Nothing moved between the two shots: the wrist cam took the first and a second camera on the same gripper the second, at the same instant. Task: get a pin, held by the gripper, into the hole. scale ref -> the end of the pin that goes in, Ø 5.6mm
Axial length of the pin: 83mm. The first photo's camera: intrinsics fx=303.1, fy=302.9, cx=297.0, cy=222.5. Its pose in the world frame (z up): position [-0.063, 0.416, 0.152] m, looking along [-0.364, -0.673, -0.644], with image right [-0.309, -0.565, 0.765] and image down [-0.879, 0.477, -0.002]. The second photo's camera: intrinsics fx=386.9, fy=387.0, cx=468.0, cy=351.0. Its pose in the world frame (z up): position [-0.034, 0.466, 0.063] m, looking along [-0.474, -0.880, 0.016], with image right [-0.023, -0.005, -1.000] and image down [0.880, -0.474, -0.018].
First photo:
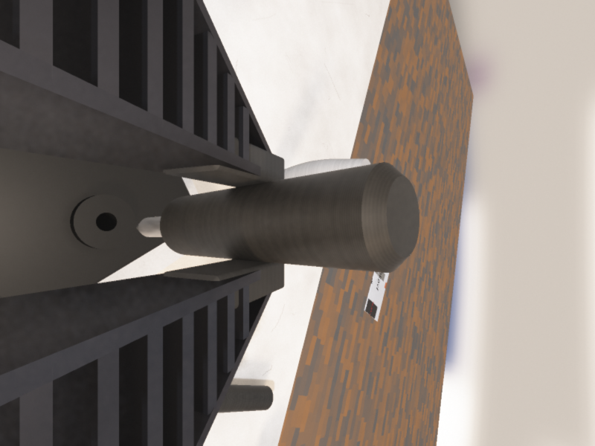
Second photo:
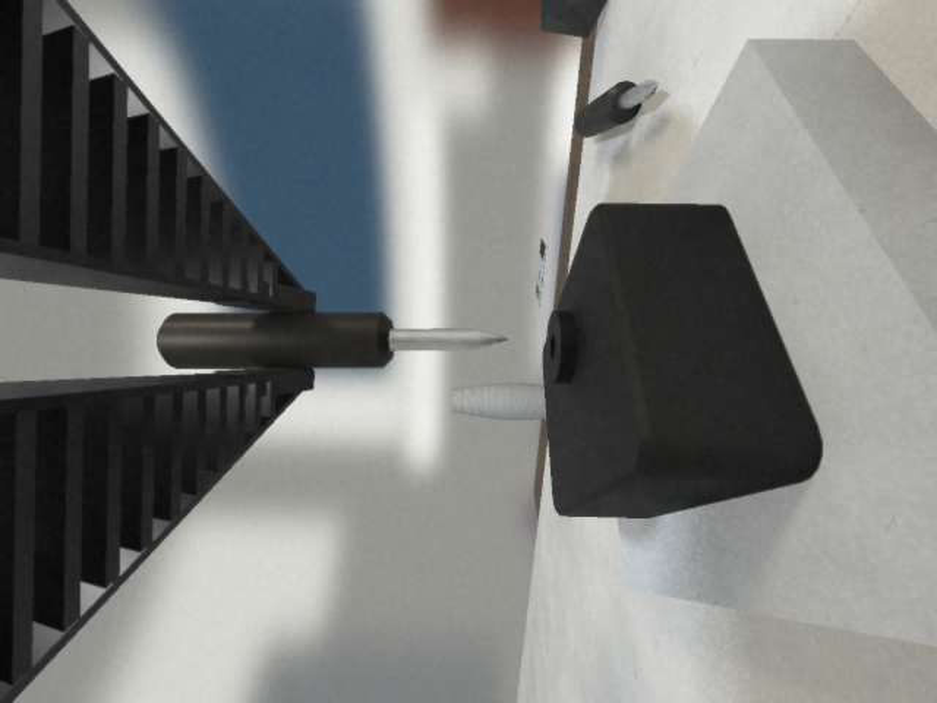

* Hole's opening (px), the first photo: x=106, y=221
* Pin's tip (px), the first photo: x=137, y=227
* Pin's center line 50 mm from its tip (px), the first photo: x=238, y=223
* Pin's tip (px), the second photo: x=507, y=339
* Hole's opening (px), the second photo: x=552, y=347
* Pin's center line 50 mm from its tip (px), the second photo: x=307, y=340
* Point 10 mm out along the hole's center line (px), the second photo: x=510, y=346
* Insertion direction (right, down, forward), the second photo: [1.00, 0.02, -0.02]
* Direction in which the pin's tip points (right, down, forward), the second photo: [1.00, -0.01, 0.01]
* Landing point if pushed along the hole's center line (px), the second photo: x=548, y=339
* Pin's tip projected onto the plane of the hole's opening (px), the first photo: x=124, y=227
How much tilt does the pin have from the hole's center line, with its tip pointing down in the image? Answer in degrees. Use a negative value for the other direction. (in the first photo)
1
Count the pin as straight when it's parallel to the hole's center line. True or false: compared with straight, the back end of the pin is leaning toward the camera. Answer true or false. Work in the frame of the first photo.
true
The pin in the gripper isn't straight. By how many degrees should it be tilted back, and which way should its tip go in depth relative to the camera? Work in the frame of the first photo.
2°, tip toward the camera
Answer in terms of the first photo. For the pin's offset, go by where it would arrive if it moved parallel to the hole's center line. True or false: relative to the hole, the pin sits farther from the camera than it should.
True
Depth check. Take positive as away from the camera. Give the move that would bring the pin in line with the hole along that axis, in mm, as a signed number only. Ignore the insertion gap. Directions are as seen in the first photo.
-5.2
